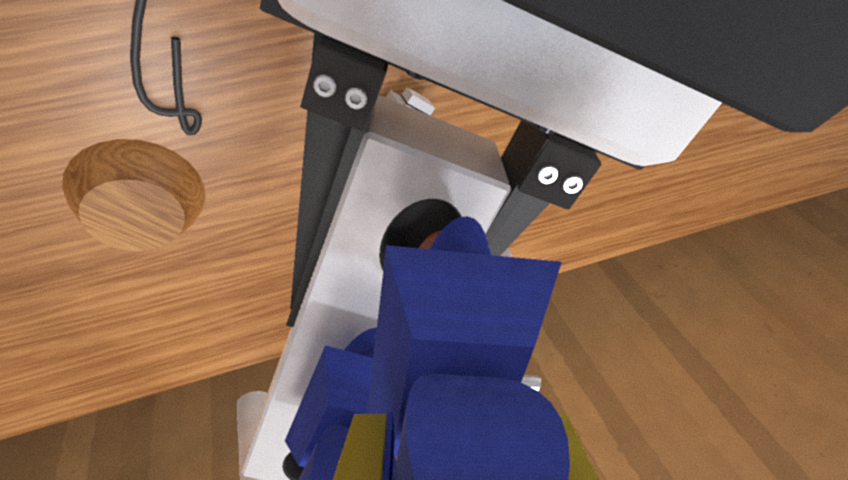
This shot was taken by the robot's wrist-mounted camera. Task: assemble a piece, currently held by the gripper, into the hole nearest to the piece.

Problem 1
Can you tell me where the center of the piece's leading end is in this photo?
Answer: (440, 263)
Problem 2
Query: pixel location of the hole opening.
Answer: (421, 246)
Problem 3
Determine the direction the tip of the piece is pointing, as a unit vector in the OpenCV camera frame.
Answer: [-0.04, -0.56, 0.83]
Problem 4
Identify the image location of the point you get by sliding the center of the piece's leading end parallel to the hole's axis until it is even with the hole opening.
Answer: (439, 241)
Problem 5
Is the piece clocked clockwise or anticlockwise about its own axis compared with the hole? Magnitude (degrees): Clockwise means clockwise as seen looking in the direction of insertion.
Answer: 14.7° anticlockwise
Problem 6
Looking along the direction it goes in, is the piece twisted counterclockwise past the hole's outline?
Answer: Yes.
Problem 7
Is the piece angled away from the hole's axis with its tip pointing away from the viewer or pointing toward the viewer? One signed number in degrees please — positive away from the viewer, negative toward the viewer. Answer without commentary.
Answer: 0.6
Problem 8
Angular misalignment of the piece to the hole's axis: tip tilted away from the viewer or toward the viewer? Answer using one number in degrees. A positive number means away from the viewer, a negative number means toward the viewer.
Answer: 0.6
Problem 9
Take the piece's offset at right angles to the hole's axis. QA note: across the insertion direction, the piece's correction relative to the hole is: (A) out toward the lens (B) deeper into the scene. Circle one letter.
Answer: B
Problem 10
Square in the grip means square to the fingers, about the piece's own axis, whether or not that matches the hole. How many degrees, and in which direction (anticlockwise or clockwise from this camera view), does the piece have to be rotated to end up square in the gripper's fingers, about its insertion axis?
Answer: 7.9°, anticlockwise
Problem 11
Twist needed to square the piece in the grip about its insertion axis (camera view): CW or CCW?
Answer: CCW
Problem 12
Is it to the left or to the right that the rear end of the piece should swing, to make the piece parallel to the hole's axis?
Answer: left
